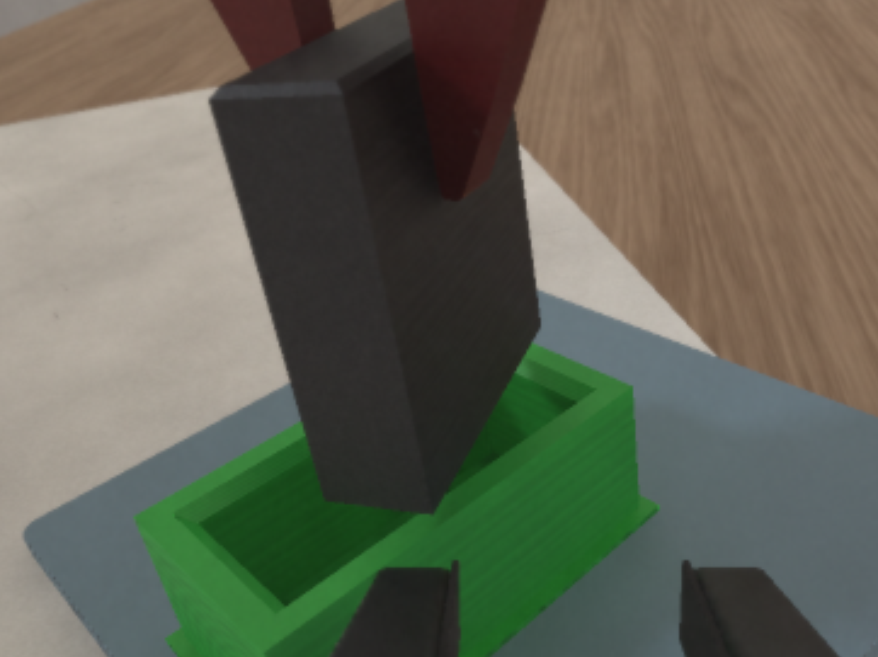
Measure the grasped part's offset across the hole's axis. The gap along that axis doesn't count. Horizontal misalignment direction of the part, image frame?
right

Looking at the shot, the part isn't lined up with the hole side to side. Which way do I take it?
Left

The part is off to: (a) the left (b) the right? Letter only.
b

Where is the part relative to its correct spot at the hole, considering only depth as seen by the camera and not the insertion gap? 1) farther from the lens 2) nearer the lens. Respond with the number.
2

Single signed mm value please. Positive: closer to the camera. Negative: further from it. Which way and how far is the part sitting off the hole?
3.2

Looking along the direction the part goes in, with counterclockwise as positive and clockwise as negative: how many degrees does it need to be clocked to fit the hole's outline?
-28°

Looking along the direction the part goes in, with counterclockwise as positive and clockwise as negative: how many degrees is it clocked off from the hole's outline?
28°

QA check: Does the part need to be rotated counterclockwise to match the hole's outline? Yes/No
No

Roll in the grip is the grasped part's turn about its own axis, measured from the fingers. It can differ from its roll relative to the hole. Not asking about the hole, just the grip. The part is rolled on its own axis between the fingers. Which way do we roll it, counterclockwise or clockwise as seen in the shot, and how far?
Clockwise, 15°

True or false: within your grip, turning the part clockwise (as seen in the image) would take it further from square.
False
